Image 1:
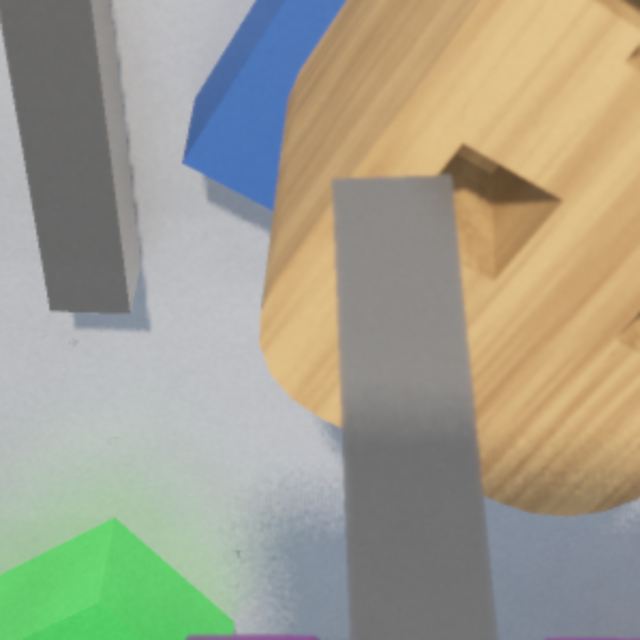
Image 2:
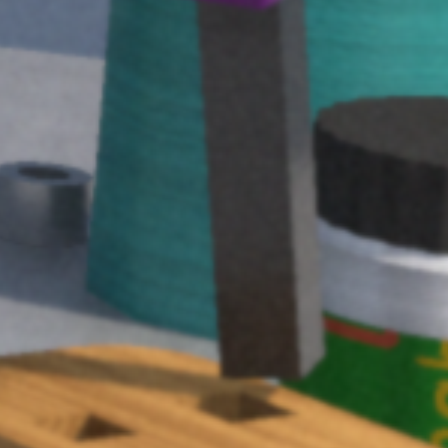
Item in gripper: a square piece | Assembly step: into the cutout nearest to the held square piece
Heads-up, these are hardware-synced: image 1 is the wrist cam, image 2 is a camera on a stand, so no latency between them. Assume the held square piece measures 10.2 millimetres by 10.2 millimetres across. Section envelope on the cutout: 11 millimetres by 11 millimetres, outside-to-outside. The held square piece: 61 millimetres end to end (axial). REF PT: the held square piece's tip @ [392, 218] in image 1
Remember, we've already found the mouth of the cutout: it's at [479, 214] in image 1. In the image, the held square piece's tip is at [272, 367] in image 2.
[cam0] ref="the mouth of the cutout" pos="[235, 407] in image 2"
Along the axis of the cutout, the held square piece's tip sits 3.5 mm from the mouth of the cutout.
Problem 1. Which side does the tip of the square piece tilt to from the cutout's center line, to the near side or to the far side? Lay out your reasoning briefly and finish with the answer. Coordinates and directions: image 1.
If it were straight, the square piece would be seen about 36° from end-on
It's seen about 44° from end-on
Its tail end leans 44 - 36 = 8° to the far side, so its tip points to the near side
=> near side
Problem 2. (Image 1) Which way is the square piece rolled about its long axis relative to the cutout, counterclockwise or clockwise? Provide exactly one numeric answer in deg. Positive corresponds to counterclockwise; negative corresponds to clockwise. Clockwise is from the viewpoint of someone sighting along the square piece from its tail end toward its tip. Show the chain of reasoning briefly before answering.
Across its tip, its midline runs from [334, 220] to [450, 216]
Matched to the cutout, that would run from [342, 196] to [440, 239]
So it's rolled about 33° counterclockwise
=> 33
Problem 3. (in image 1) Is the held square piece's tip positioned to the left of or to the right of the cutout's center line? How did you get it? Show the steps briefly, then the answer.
Tip at [392, 218], cutout at [479, 214]
Gap along the axis ≈ 3.5 mm
Pushed straight in, it lands at [393, 194]
Its miss has a component of 86.1 px left
Scale that way ≈ 11.11 px/mm
Offset = 86.1 / 11.11 = 7.7 mm
=> left
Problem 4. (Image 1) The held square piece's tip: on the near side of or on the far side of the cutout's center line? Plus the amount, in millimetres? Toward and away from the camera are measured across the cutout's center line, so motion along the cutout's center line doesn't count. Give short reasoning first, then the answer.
Image 1: tip at [392, 218], cutout at [479, 214]
Image 2: tip at [272, 367], cutout at [235, 407]
Let g be the gap along the axis, d the offset away from image 1's camera, and s the offset to the right in image 1
s ≈ -7.7 mm
In image 1 it looks 0.1 mm out along the axis: 0.58 g + 0.81 d + 0.04 s = 0.1
In image 2 it looks 5.2 mm out along the axis: 0.97 g + 0.07 d - 0.25 s = 5.2
Solving: g = 3.5 mm, d = -2.0 mm
=> 2.0 mm to the near side
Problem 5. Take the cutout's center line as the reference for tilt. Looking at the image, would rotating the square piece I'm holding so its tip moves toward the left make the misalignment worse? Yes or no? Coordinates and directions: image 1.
Yes
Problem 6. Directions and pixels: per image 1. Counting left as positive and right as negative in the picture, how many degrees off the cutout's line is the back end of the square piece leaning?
-4°
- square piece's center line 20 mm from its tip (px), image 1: [404, 392]
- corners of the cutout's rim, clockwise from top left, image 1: [462, 142], [564, 200], [494, 282], [395, 228]
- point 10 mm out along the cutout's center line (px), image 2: [243, 327]
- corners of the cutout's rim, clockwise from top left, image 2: [171, 400], [240, 391], [299, 414], [231, 423]
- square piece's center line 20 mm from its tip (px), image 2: [263, 208]
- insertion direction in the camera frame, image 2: [-0.10, 0.94, 0.34]
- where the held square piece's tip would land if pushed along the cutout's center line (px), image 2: [269, 395]
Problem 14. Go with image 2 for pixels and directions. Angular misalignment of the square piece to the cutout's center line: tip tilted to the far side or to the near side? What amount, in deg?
2° to the far side
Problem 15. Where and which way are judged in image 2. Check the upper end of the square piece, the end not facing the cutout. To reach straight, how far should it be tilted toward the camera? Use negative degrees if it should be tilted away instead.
-2°
